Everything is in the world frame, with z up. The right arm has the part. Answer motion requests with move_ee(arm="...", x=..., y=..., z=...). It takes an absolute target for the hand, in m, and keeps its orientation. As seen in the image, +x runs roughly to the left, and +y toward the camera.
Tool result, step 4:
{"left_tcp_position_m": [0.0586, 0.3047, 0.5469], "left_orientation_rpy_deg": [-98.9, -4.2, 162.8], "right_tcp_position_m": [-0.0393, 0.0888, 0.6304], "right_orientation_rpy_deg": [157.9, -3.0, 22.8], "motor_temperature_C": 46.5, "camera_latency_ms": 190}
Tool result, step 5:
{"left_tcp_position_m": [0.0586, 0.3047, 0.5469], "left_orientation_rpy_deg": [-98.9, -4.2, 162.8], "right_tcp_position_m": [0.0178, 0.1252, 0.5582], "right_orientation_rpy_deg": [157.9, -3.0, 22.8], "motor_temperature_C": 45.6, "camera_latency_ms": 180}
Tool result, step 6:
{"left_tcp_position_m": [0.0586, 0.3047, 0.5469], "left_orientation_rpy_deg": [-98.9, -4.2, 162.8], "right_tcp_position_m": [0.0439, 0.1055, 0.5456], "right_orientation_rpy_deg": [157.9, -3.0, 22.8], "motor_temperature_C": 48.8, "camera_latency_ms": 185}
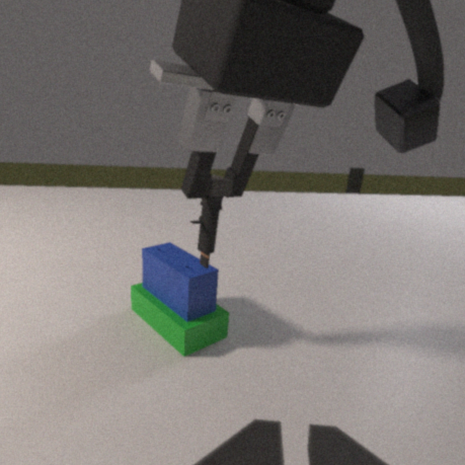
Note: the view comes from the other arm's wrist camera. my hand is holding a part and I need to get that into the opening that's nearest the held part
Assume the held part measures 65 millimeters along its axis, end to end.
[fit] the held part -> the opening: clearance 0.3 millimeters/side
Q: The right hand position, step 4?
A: [-0.0393, 0.0888, 0.6304]
